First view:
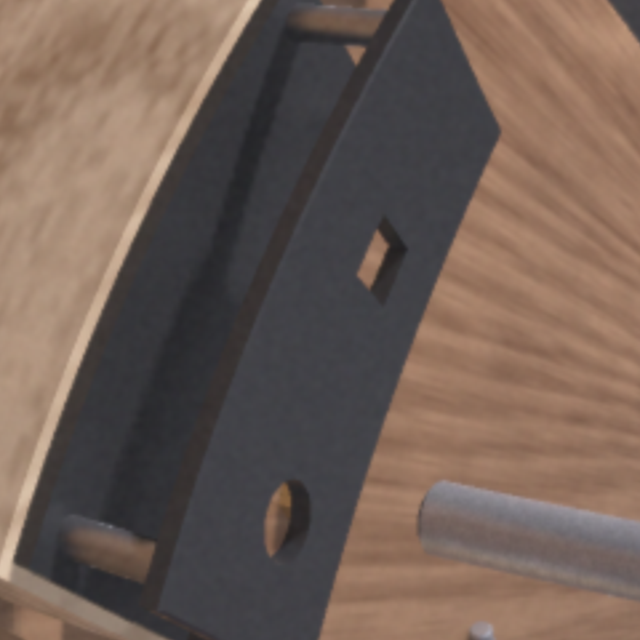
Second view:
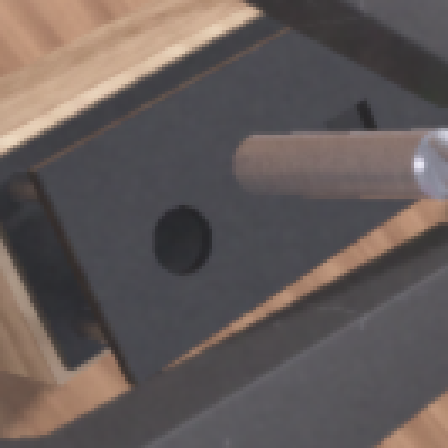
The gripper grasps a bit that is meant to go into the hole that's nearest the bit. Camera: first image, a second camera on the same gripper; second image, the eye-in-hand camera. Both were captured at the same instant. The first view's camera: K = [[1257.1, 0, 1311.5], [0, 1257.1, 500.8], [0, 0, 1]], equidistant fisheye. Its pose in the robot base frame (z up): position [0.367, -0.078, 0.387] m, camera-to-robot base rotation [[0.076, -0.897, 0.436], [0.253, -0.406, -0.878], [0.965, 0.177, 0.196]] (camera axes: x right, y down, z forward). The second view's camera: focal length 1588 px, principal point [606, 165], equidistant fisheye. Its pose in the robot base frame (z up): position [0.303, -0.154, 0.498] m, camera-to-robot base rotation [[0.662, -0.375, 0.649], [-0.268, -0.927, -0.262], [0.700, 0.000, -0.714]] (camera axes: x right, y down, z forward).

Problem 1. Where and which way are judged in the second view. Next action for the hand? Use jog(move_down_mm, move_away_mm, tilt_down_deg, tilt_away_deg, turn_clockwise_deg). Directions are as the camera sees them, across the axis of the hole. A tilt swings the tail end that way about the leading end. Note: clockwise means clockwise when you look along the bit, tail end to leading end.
jog(10.8, 4.1, 0, 0, 0)
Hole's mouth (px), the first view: [288, 522]
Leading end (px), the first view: [431, 516]
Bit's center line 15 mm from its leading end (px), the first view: [553, 543]
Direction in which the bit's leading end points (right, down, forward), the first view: [-0.96, -0.18, -0.20]
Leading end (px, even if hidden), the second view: [256, 164]
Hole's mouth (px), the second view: [183, 241]
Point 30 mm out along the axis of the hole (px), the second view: [295, 249]
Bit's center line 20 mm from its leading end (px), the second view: [343, 164]
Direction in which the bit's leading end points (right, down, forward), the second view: [-0.70, 0.00, 0.71]
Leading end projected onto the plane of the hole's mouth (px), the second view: [161, 164]
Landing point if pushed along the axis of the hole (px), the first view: [247, 473]
